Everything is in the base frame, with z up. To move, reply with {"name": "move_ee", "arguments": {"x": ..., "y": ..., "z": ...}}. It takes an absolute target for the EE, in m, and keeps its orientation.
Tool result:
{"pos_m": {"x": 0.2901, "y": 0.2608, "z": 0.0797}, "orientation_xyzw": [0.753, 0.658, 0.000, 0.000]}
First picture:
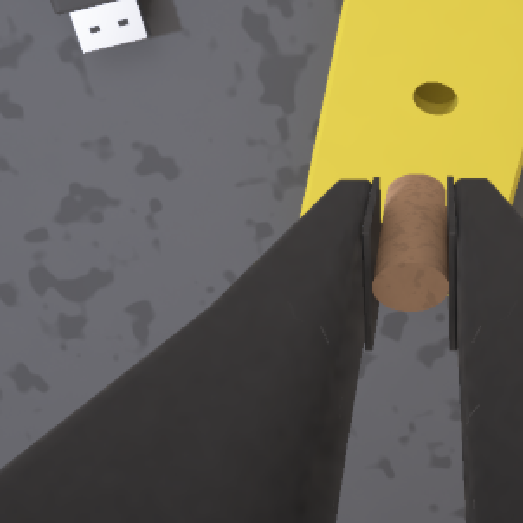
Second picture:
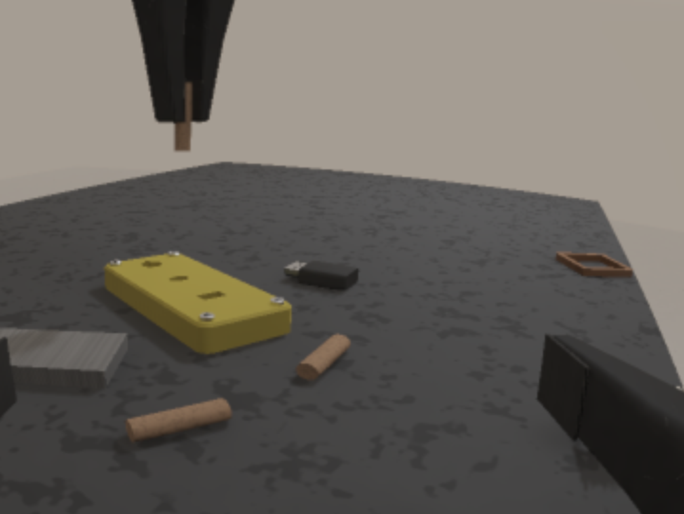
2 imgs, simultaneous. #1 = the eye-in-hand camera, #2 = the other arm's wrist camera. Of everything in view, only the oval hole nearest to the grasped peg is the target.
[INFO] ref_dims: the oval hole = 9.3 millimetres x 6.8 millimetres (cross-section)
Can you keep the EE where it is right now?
{"name": "move_ee", "arguments": {"x": 0.2901, "y": 0.2608, "z": 0.0797}}
